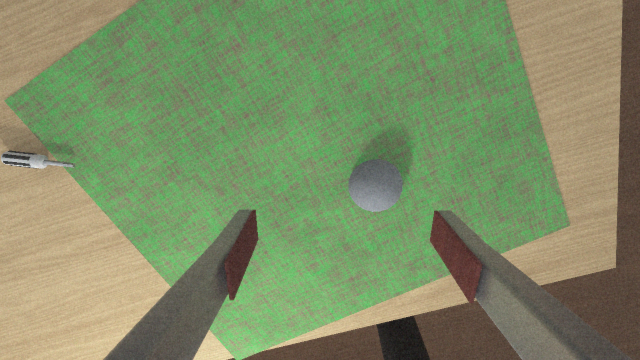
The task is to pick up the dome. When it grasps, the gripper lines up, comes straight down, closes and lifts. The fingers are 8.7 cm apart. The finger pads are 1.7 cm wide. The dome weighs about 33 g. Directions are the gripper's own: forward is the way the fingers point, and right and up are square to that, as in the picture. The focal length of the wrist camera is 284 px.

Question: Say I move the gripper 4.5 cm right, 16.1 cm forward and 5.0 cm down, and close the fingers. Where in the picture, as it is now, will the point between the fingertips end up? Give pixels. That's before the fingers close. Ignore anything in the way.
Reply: (374, 192)

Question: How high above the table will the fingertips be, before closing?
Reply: 0.9 cm

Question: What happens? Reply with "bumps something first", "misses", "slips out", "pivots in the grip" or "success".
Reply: success
